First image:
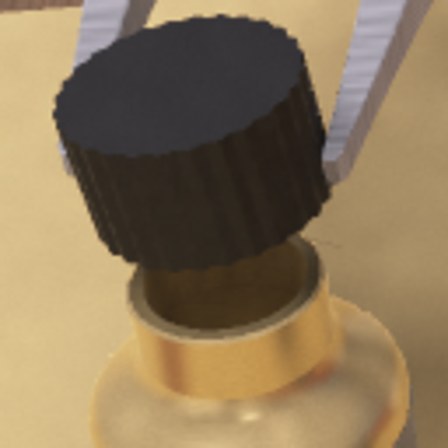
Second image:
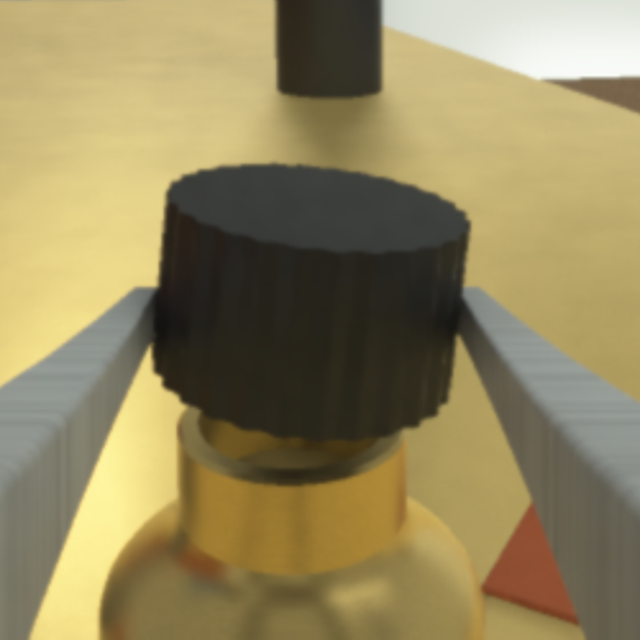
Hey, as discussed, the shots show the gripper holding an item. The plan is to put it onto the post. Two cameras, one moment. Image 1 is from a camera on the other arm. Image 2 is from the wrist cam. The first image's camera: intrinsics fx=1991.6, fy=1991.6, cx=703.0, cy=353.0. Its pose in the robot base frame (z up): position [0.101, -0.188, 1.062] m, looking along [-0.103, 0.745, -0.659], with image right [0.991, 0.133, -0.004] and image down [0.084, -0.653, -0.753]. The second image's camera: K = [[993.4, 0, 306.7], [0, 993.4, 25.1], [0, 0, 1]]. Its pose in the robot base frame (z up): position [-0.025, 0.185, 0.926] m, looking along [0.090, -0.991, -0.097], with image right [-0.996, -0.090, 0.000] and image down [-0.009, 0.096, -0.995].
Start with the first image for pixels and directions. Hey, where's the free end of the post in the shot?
(225, 277)
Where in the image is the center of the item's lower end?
(216, 196)
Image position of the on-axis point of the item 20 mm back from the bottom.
(182, 93)
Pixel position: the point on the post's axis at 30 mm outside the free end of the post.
(193, 126)
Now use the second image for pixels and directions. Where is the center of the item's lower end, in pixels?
(301, 364)
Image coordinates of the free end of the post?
(292, 417)
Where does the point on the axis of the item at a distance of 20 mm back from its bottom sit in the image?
(316, 216)
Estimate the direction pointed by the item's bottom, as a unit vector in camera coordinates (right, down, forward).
[-0.10, 0.99, 0.09]
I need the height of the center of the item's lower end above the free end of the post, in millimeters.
11.1 mm
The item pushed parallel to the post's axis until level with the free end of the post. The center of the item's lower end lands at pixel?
(301, 444)
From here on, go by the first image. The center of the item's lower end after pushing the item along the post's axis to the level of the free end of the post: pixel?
(227, 249)
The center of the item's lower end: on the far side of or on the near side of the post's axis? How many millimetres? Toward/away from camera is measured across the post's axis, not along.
far side, 7.4 mm
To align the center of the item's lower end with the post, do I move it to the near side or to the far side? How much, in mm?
near side, 7.4 mm
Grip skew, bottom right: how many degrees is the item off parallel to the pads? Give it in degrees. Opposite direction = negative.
+6
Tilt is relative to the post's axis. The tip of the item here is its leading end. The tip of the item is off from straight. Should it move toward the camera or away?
away
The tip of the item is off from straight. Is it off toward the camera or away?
toward
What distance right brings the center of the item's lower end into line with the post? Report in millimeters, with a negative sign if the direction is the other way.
-1.3
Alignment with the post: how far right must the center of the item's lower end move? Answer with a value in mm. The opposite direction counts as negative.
-1.3
